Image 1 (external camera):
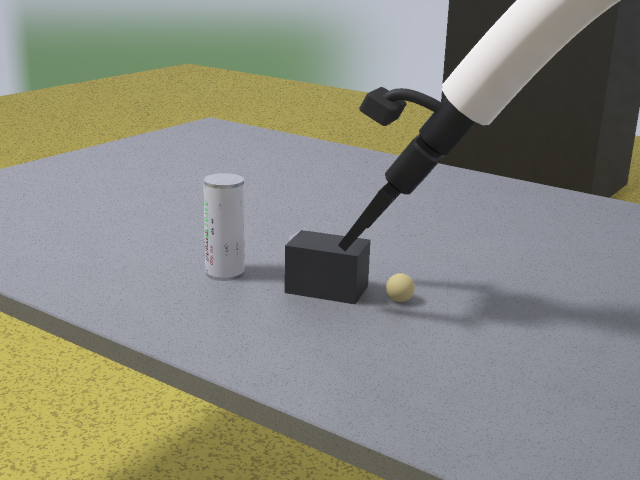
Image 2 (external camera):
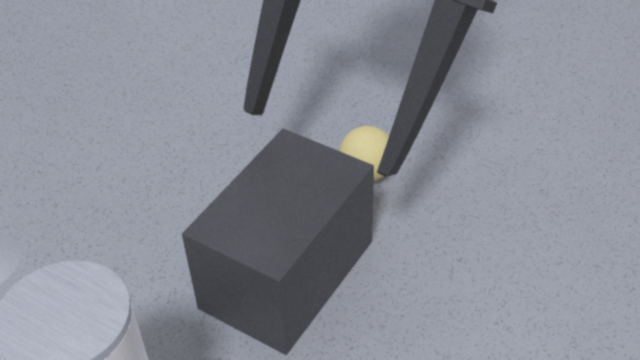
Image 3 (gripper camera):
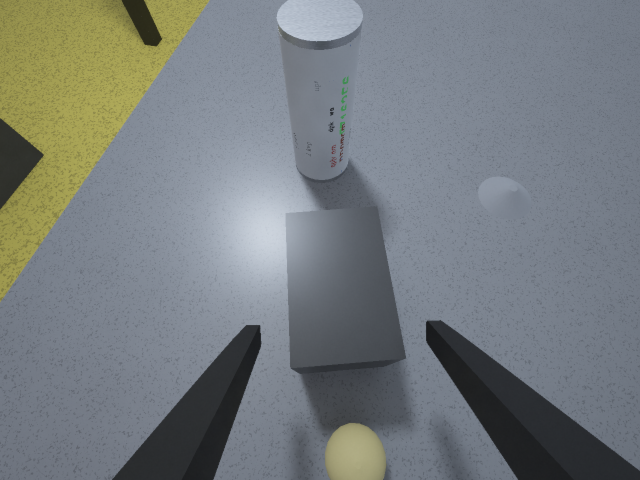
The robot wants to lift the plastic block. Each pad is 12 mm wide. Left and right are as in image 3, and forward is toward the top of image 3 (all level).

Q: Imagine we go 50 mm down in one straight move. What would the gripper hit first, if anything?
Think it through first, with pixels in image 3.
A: Path of the gripper's tip: (343, 332) to (339, 345)
Height above the table: 81 mm to 31 mm
Nothing is in the way.
Answer: Nothing
